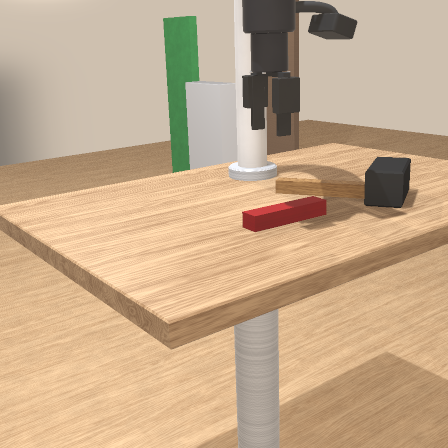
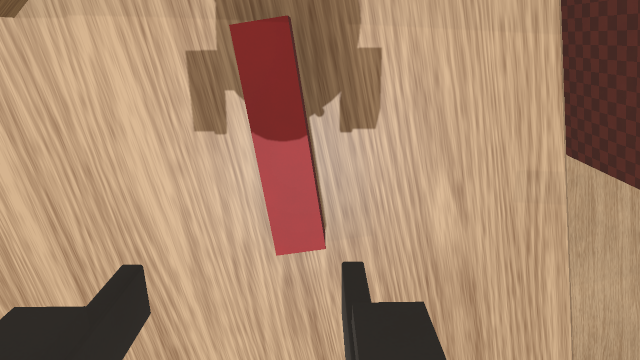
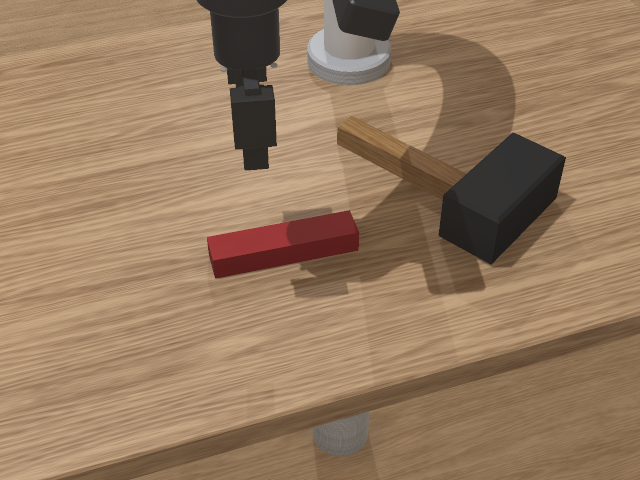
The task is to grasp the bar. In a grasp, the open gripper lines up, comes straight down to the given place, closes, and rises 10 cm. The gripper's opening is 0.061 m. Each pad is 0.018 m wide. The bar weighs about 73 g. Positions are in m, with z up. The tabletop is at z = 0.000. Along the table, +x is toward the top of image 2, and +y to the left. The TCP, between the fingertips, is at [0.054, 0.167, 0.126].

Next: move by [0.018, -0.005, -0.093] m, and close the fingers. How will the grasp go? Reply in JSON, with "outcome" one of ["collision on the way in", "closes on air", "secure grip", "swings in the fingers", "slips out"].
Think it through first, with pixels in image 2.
Open fingertips: [222, 157] and [342, 155]
Their height above the table: 0.032 m
Way in: clear.
Between the pads: nothing. They close 0.010 m short of it.
Answer: {"outcome": "closes on air"}

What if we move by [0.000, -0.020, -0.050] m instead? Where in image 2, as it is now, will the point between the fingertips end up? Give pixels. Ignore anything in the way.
[309, 222]

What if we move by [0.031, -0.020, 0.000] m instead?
[307, 196]

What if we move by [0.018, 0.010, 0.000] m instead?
[208, 236]
